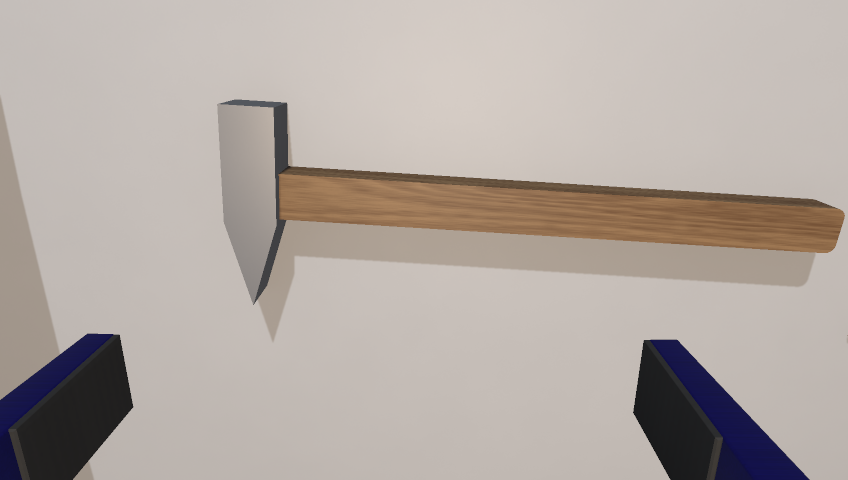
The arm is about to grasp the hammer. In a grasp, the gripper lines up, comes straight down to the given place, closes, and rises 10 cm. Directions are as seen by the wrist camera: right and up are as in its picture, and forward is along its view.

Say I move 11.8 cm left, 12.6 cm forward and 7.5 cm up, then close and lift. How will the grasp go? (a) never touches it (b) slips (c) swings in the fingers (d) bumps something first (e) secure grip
d

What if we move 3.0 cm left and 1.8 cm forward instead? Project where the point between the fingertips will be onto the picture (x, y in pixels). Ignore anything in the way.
(265, 356)

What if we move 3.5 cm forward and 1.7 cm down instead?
(391, 403)
